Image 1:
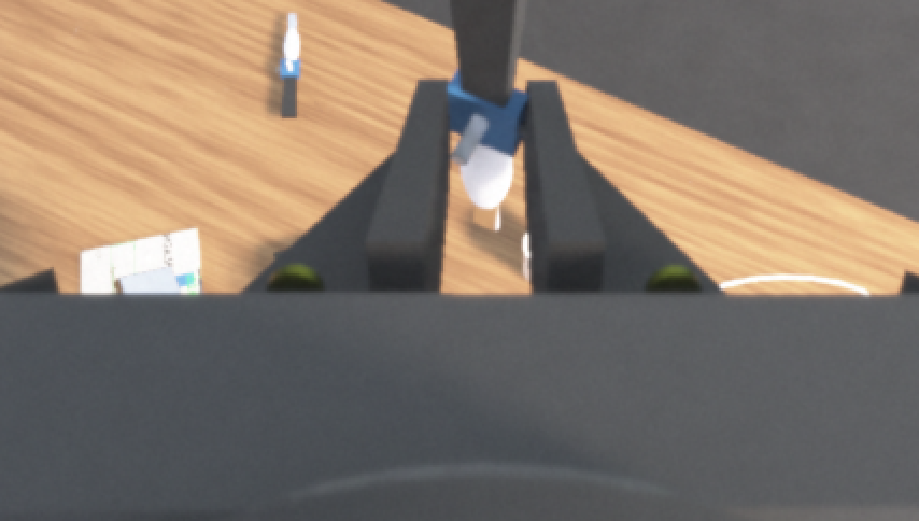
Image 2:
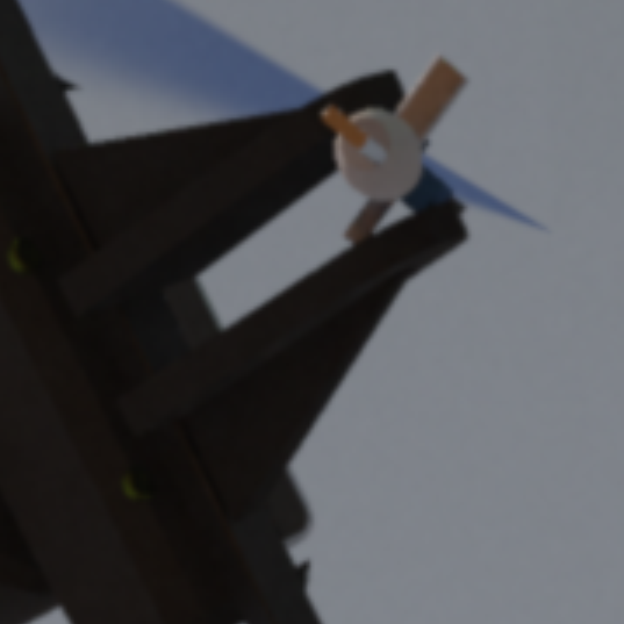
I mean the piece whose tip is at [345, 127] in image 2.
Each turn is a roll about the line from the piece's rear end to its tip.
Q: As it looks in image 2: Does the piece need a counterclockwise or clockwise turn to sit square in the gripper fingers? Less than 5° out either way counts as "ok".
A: Clockwise

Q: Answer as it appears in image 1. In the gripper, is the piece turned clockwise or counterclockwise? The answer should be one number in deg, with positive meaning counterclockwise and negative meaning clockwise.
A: -25

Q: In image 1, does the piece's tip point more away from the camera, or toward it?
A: Away

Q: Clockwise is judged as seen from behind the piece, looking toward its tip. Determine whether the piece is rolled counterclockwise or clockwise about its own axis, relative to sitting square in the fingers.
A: Clockwise
